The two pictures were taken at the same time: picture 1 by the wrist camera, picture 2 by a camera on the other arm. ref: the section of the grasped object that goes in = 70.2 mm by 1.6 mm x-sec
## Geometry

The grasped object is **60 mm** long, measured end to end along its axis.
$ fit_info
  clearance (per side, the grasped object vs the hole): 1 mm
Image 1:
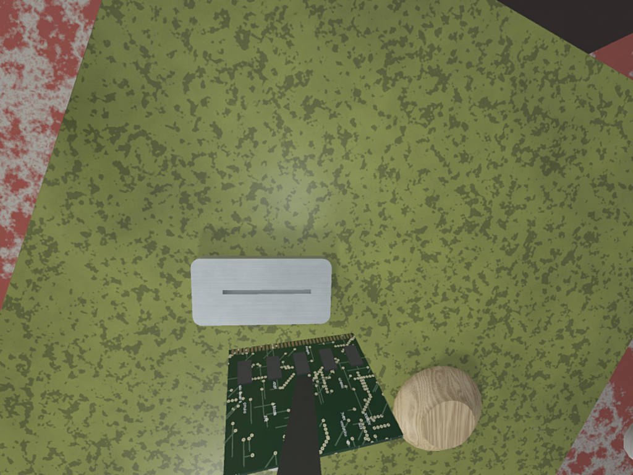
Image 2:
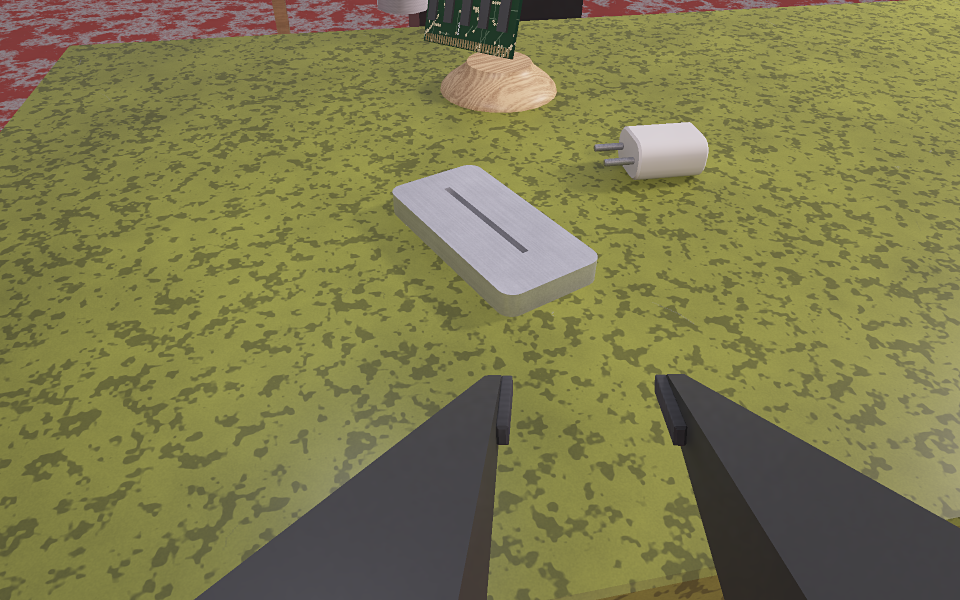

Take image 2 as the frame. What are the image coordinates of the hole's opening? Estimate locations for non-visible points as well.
[483, 217]
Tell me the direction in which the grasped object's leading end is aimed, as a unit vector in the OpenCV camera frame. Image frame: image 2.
[-0.15, 0.91, 0.38]
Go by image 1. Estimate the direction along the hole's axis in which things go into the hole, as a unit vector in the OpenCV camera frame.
[-0.08, -0.14, 0.99]
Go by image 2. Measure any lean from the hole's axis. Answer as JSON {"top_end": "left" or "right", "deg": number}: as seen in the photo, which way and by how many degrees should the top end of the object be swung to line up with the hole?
{"top_end": "left", "deg": 8}
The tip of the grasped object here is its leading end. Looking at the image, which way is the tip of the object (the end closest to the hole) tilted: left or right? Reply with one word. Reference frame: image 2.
left
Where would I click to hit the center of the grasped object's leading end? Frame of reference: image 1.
[294, 341]
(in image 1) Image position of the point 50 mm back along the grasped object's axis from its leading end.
[314, 430]
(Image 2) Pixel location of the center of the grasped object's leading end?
[464, 49]
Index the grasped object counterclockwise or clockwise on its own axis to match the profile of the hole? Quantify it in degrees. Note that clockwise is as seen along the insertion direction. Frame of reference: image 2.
clockwise, 1°
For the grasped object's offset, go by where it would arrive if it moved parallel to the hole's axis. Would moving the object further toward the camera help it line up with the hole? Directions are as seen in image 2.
Yes
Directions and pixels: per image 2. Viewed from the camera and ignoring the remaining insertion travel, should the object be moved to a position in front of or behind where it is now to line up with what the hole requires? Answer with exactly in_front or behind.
in_front
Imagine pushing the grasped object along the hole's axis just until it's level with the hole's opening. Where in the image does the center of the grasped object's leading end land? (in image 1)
[293, 294]
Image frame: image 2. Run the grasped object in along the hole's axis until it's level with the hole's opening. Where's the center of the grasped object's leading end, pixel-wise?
[465, 198]
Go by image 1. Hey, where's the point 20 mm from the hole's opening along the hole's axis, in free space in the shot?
[265, 300]
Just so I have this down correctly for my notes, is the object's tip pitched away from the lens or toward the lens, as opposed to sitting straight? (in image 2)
Toward
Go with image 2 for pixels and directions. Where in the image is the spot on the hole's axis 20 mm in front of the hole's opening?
[484, 183]
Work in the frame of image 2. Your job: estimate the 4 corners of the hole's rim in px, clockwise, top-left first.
[444, 188], [449, 187], [528, 250], [522, 253]
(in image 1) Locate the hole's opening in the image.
[267, 292]
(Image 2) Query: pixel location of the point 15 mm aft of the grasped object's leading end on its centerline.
[469, 14]
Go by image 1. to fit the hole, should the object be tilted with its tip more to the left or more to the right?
right
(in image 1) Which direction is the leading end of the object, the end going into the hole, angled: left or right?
left
